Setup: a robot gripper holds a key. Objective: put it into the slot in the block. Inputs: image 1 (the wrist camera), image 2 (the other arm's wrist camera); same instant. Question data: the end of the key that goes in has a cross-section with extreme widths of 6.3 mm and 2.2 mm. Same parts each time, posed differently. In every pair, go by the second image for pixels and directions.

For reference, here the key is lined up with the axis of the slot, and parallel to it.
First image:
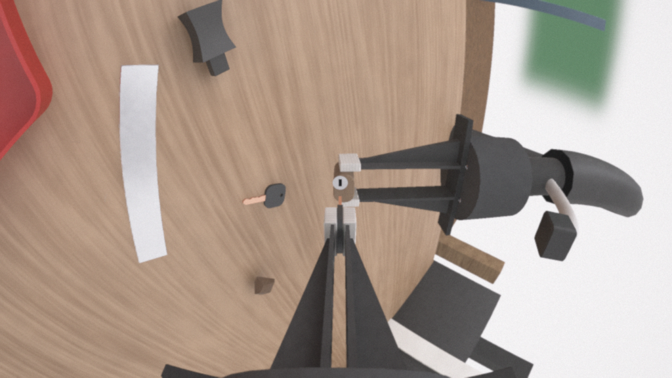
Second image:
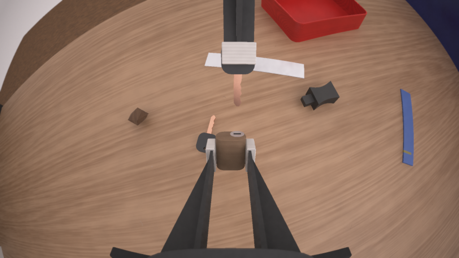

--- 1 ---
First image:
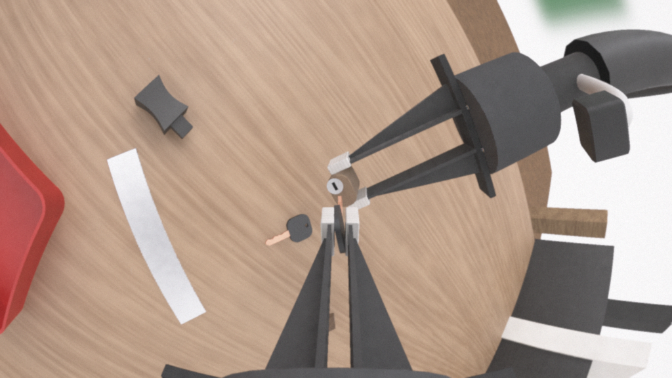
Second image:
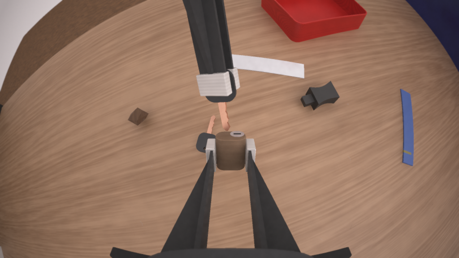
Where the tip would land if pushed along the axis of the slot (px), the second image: [227, 134]

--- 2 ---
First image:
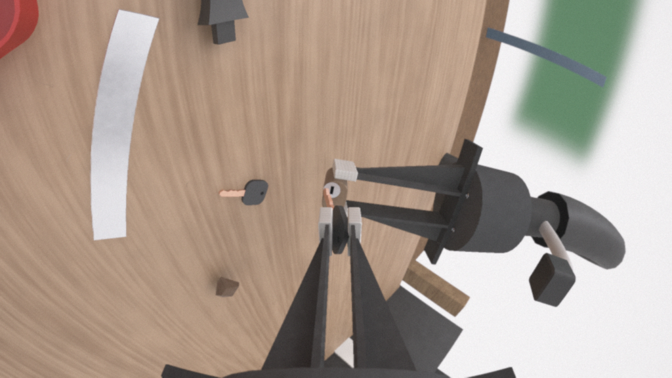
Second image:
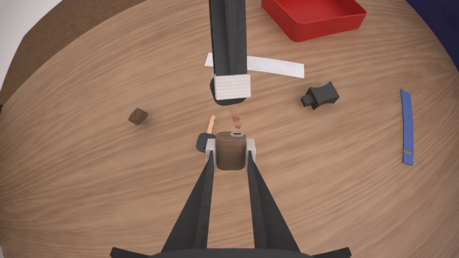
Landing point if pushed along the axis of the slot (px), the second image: [238, 131]

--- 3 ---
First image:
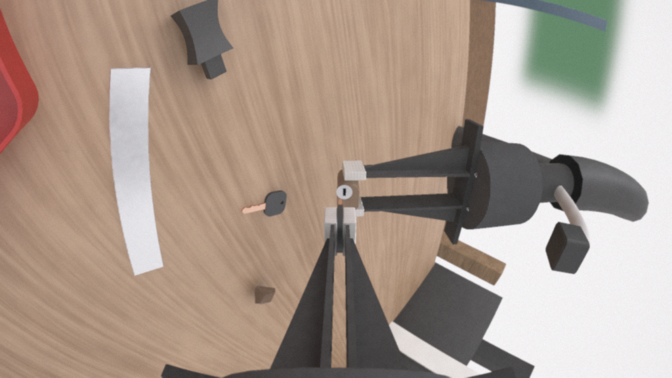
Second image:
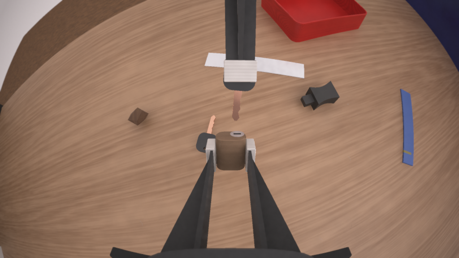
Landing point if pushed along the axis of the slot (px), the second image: [235, 132]

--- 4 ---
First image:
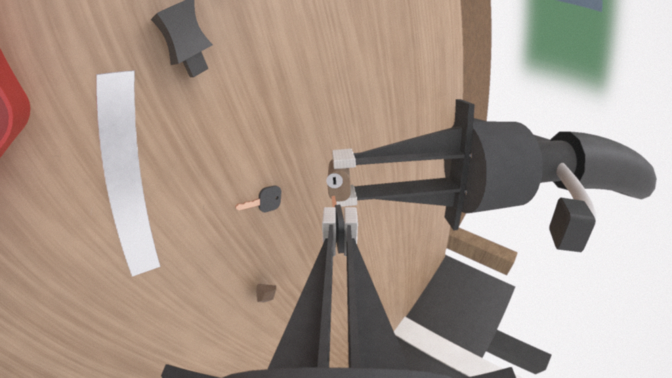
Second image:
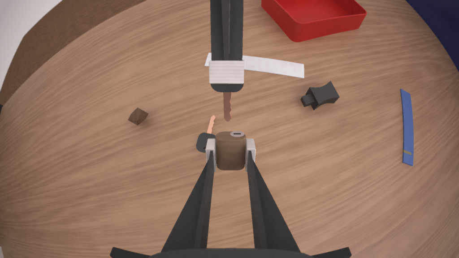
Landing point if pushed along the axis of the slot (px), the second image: [228, 133]

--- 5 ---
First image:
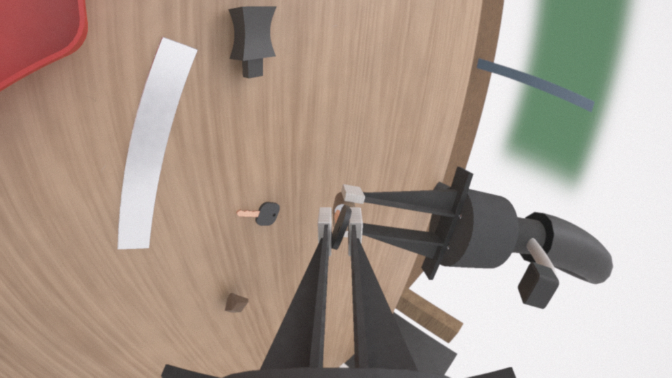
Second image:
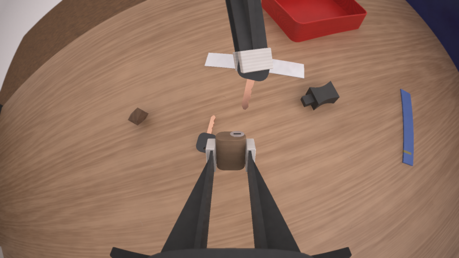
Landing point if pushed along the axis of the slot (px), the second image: [243, 130]
